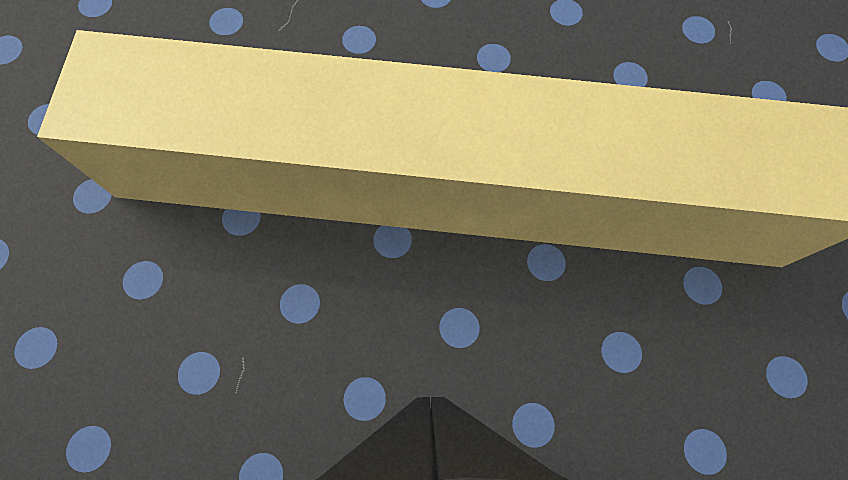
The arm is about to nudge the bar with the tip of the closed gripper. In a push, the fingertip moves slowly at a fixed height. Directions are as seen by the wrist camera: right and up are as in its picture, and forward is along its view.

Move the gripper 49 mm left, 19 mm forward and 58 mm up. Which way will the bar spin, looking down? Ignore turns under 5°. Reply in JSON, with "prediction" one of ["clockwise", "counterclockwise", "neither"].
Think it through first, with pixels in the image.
The push goes from (430, 405) to (208, 120).
In the image, it goes mostly up.
The center of mass is at (454, 157).
The push's line passes left of the center of mass.
Pushing up, left of the center of mass, turns it clockwise.
Answer: {"prediction": "clockwise"}
